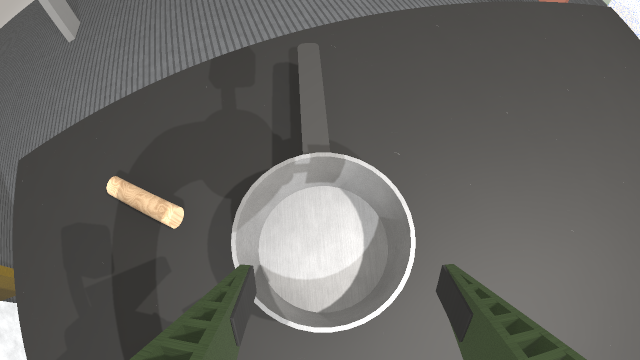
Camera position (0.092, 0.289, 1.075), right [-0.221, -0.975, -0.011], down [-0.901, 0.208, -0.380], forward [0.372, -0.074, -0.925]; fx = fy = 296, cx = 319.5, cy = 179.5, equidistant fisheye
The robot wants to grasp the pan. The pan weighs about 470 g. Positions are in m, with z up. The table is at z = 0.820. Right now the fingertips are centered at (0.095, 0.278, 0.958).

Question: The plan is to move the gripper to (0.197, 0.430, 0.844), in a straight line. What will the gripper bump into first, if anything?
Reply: Nothing
